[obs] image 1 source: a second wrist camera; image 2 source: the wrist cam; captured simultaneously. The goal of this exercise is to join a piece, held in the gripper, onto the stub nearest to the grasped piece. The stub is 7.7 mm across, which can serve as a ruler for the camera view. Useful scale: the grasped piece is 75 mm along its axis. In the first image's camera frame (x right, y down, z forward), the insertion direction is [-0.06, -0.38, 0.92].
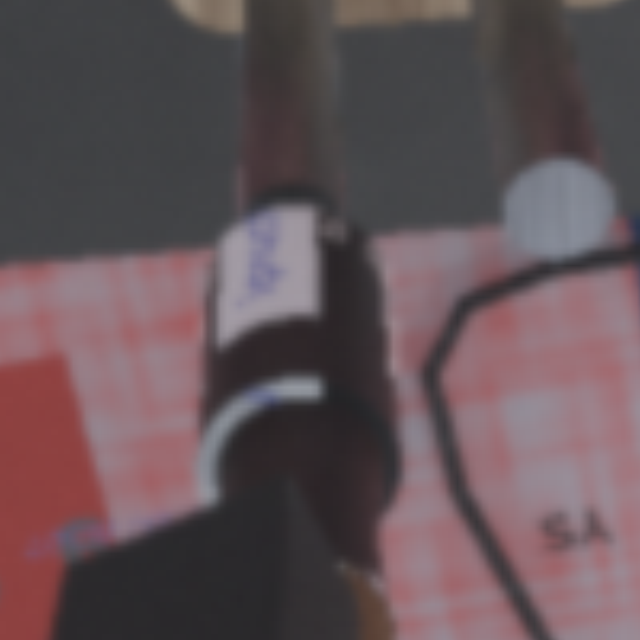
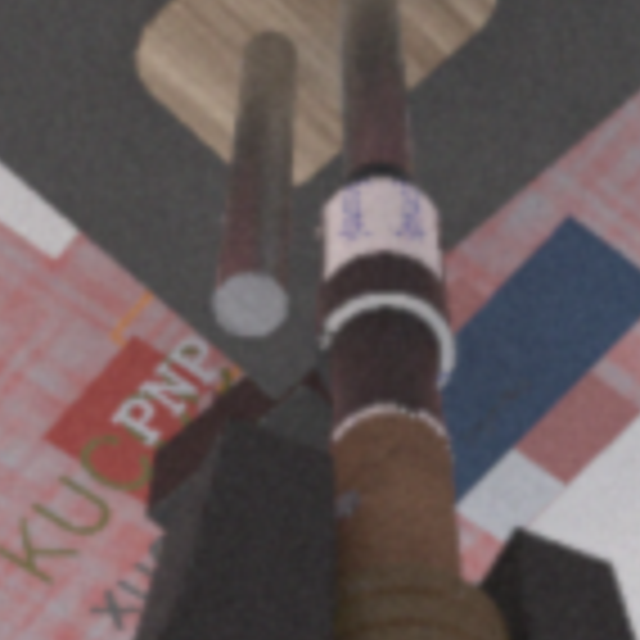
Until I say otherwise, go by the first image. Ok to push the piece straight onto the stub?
Yes. It's lined up and straight, so slide it straight on.
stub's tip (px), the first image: (291, 231)
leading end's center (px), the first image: (296, 286)
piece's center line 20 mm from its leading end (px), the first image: (299, 448)
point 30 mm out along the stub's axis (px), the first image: (295, 469)
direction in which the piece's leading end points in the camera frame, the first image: [-0.06, -0.38, 0.92]
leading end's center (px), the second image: (379, 233)
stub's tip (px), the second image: (378, 194)
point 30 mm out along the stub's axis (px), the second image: (386, 350)
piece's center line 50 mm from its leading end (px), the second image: (394, 555)
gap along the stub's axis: 8.0 mm
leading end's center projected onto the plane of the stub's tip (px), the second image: (377, 196)
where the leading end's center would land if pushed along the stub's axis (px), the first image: (295, 229)
